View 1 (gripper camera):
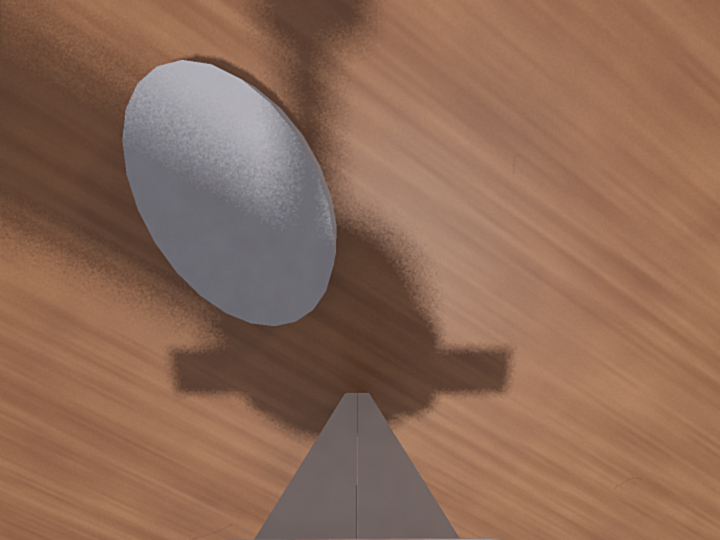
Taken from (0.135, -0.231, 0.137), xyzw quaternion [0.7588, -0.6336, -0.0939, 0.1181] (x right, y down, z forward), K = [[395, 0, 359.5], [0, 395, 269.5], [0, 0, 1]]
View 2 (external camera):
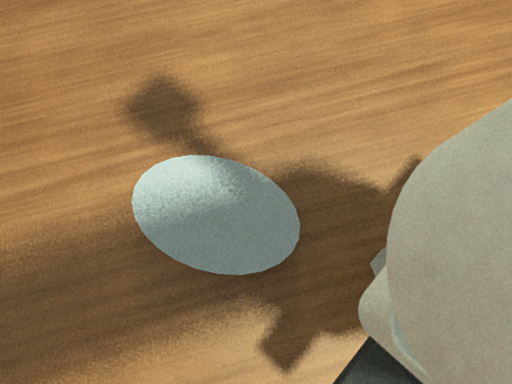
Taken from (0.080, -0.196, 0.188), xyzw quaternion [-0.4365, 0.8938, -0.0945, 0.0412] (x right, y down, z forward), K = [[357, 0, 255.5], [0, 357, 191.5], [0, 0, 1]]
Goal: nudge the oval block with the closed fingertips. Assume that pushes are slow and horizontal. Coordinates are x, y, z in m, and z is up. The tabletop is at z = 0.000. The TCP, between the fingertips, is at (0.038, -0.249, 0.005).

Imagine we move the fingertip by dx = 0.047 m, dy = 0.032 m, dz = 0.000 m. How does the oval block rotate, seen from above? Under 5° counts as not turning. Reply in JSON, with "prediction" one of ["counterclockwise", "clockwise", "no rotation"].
{"prediction": "no rotation"}

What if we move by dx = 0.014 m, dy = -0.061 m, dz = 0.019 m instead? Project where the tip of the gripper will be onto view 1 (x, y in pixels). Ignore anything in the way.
(536, 438)

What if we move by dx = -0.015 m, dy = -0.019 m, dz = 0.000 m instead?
(397, 447)

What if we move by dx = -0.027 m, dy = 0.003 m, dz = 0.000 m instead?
(339, 463)

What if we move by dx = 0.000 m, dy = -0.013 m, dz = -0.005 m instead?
(389, 406)

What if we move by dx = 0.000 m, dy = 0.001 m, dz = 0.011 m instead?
(353, 428)
